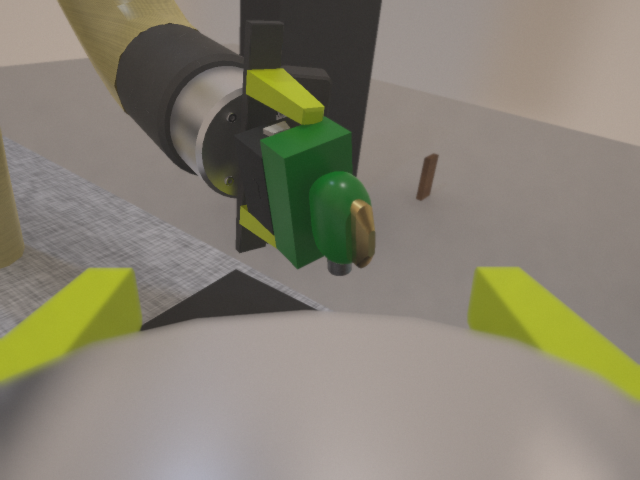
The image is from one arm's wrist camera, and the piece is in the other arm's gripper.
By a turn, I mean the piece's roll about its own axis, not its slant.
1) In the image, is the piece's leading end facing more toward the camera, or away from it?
toward
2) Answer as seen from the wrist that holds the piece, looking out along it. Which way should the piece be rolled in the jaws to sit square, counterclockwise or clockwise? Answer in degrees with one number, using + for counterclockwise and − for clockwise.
13
